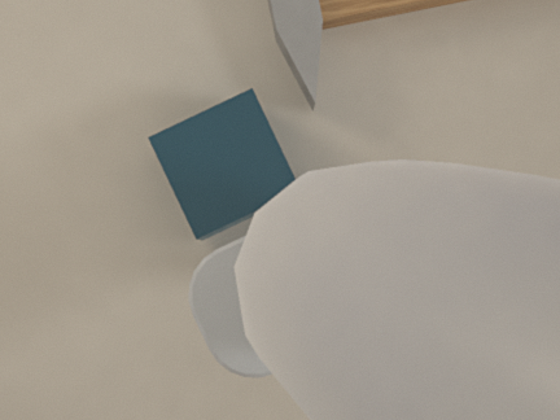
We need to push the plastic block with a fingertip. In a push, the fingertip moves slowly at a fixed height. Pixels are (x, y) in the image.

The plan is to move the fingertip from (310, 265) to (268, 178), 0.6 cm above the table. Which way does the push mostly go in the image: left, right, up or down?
up

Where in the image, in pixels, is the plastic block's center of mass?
(226, 167)

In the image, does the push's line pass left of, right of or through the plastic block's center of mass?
Right of it

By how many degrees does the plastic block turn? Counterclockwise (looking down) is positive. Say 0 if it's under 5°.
16
